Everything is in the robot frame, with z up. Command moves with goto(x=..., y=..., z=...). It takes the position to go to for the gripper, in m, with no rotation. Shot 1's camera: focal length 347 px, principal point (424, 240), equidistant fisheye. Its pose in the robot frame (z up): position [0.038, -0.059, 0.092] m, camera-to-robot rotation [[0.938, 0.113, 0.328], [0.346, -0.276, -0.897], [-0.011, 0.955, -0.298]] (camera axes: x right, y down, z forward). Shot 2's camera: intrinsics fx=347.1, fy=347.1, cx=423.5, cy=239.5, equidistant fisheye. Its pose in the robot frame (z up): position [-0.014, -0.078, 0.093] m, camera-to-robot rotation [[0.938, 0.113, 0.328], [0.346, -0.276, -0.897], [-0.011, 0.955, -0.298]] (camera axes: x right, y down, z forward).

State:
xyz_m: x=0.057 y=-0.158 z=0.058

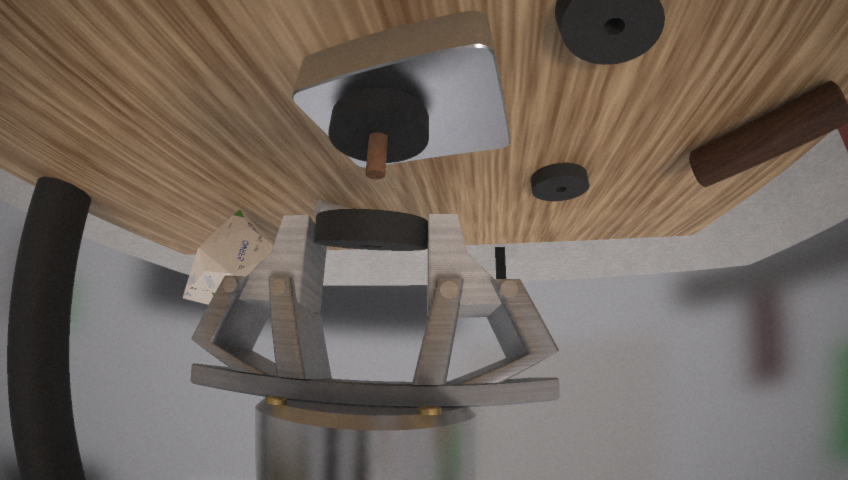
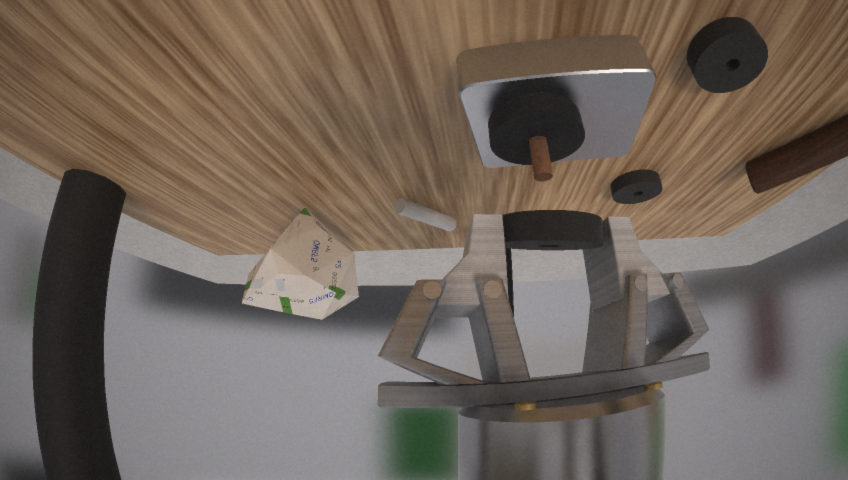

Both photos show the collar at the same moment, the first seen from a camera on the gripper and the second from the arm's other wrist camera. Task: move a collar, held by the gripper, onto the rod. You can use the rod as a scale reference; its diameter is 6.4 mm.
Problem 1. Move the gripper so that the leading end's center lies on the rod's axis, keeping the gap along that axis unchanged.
goto(x=0.057, y=-0.158, z=0.058)

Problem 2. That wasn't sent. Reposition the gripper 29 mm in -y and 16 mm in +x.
goto(x=0.073, y=-0.187, z=0.058)
